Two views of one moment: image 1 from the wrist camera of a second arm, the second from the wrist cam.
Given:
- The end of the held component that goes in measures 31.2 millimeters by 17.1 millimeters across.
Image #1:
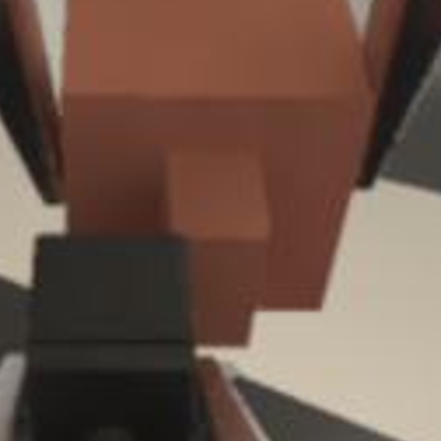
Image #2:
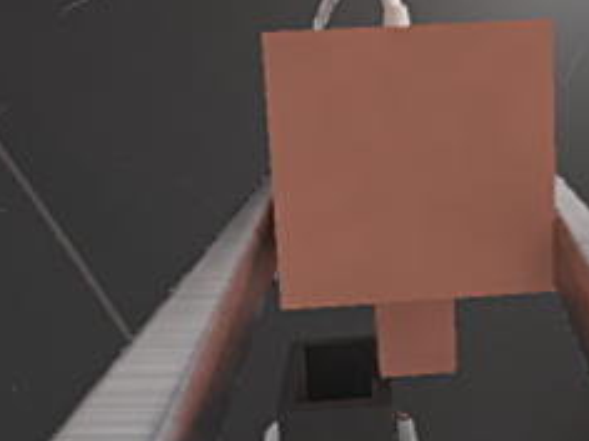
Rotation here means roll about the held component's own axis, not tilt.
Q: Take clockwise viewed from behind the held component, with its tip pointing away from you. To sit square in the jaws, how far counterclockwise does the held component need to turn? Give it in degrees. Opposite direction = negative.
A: -5
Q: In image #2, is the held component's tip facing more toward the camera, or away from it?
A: Away
